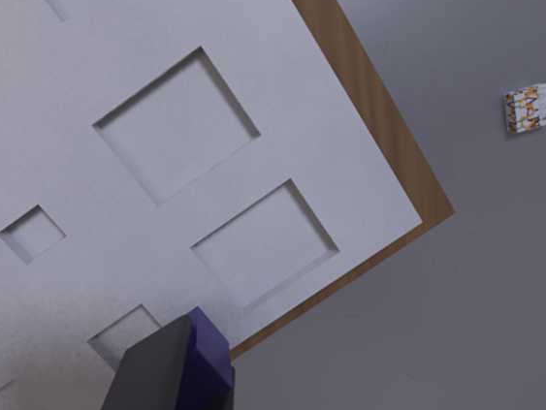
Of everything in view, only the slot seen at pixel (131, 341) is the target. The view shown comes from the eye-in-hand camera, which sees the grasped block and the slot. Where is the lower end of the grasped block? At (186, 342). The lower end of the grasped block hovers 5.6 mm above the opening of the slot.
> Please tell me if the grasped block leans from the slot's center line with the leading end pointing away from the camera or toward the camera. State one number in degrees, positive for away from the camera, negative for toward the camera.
0
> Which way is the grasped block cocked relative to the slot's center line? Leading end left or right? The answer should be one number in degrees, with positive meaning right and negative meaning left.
-1
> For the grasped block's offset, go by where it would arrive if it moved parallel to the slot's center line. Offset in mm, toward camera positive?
6.3 mm
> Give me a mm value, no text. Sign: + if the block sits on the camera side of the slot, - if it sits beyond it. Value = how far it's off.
6.3
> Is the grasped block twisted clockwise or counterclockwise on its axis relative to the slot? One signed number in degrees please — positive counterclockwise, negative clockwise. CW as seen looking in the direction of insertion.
0
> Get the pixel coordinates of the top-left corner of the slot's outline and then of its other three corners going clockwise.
(85, 341), (141, 303), (175, 341), (121, 378)
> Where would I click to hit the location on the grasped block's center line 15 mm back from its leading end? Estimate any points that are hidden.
(184, 373)
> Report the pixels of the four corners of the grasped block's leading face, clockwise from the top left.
(142, 342), (198, 305), (228, 341), (175, 377)
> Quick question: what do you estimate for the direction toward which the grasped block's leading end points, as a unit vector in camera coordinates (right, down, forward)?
[-0.11, -0.29, 0.95]
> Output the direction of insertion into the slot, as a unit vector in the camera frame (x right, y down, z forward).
[-0.10, -0.28, 0.96]
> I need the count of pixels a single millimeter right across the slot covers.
3.3
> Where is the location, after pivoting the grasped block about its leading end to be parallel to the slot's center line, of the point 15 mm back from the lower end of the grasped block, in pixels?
(183, 372)
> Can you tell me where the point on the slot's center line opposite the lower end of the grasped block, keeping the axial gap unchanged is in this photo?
(127, 351)
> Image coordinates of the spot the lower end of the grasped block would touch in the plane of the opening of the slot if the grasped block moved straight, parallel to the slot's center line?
(187, 332)
